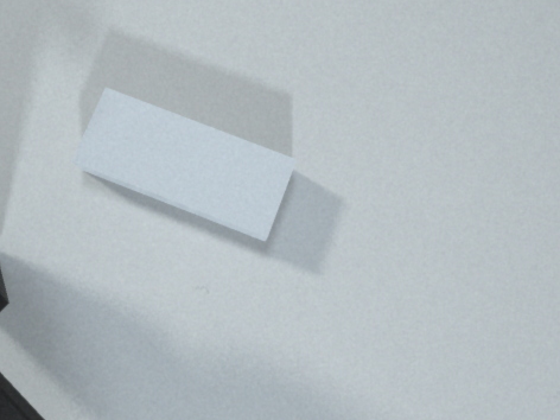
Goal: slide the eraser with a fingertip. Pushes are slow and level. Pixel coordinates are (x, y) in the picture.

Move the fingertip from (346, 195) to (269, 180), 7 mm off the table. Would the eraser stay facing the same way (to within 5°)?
Yes.
